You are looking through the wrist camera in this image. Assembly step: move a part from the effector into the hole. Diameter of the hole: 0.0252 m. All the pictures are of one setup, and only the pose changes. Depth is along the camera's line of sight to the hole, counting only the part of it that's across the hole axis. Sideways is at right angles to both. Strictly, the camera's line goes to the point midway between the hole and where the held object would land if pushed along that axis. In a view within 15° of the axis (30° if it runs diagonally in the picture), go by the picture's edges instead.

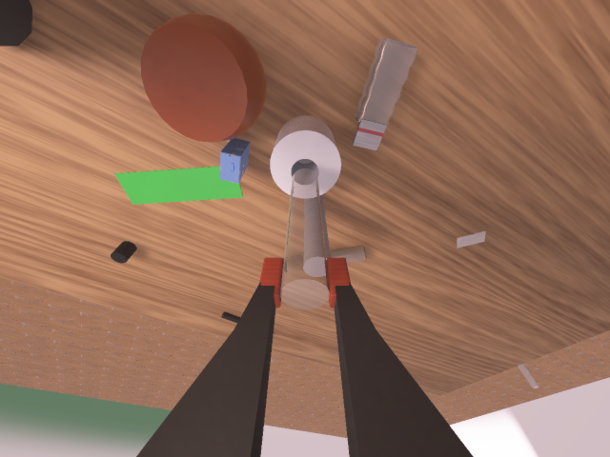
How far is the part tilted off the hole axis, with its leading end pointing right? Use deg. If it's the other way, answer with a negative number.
0

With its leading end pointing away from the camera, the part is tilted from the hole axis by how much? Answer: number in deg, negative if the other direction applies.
0

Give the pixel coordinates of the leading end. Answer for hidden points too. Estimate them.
(305, 180)

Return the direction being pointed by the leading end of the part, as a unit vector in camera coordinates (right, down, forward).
[0.00, -0.60, 0.80]

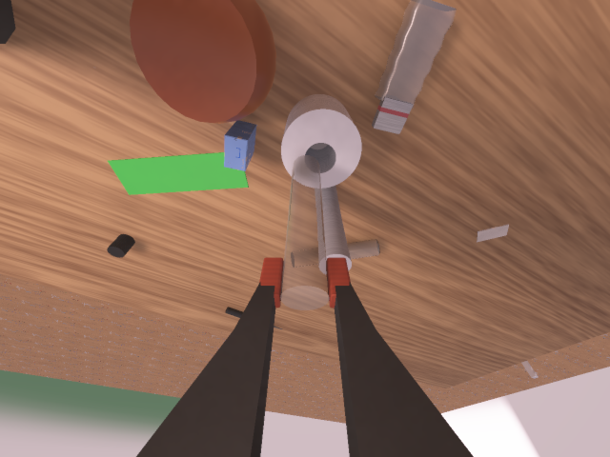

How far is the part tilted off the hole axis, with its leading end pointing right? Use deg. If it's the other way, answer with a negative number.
+1

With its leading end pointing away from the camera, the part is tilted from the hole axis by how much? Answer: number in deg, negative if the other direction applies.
-5

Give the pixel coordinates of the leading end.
(306, 167)

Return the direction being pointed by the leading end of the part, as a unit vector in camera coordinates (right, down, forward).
[0.01, -0.70, 0.72]

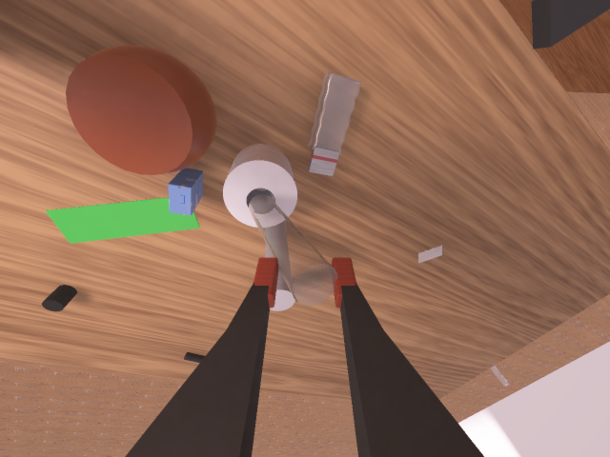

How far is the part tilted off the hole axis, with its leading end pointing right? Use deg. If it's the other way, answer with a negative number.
-12

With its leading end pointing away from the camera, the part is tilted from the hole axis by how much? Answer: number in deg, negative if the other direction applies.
+10

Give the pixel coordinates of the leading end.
(261, 206)

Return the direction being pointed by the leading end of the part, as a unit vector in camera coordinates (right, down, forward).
[-0.36, -0.38, 0.85]

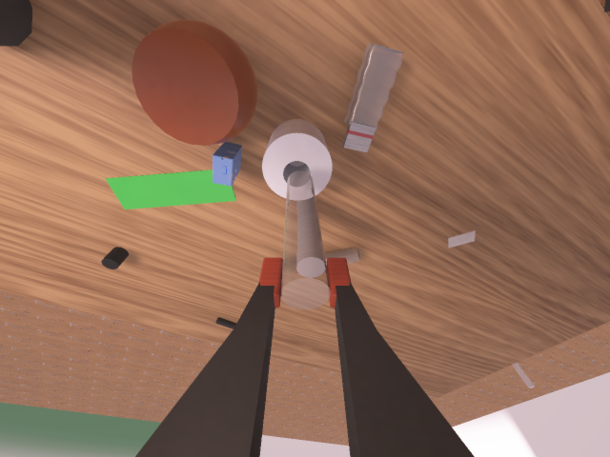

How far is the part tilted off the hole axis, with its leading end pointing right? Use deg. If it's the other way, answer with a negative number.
-1

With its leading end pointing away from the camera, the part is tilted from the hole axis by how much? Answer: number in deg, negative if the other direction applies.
0

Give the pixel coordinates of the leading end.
(300, 182)

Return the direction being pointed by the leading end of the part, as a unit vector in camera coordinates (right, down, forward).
[-0.04, -0.59, 0.81]

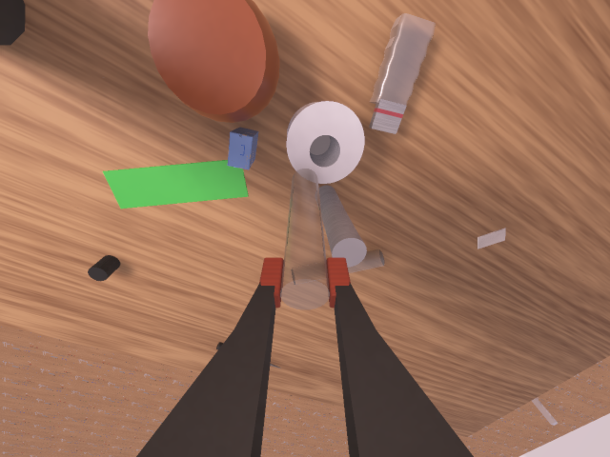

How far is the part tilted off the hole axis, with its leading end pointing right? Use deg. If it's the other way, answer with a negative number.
+4

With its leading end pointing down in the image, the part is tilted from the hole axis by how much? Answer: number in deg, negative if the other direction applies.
-9

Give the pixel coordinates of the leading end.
(305, 180)

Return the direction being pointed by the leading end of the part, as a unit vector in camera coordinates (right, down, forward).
[0.00, -0.60, 0.80]

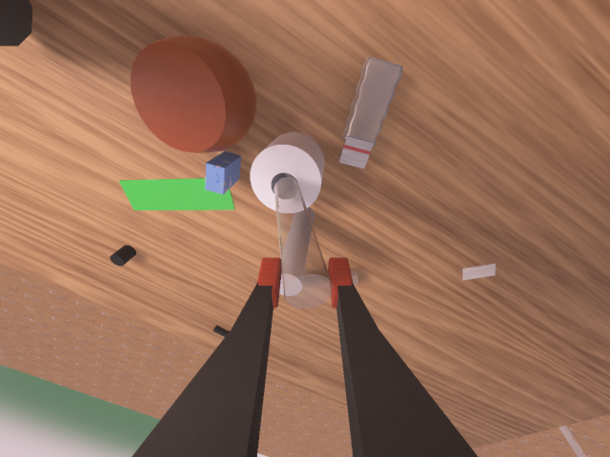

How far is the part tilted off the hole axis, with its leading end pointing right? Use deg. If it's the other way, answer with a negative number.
-14

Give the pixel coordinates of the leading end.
(286, 189)

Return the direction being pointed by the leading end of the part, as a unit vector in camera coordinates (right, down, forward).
[-0.15, -0.53, 0.83]

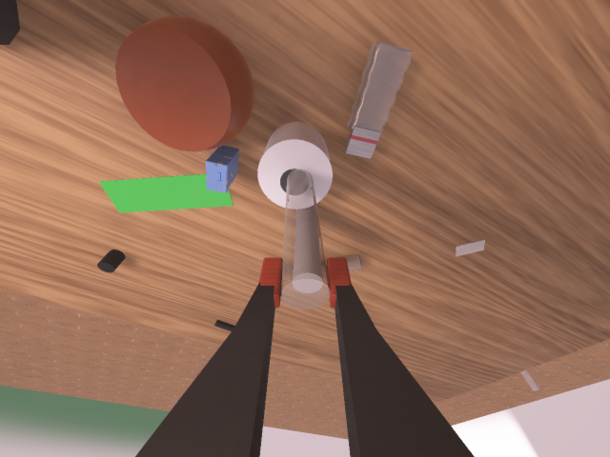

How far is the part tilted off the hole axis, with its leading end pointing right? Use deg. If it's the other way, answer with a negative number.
-2

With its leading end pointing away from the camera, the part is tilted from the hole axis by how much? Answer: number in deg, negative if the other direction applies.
0

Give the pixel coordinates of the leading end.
(299, 180)

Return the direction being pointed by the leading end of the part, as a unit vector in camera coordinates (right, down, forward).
[-0.04, -0.60, 0.80]

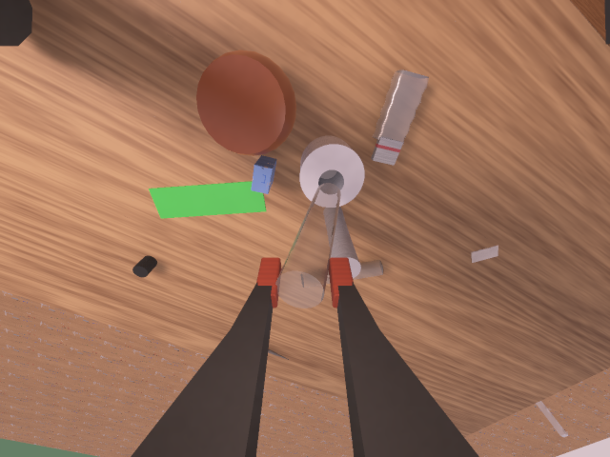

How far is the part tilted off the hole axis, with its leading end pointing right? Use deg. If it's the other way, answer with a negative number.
+11

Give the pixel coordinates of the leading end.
(328, 194)

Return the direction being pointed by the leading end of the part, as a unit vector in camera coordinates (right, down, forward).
[0.19, -0.48, 0.85]
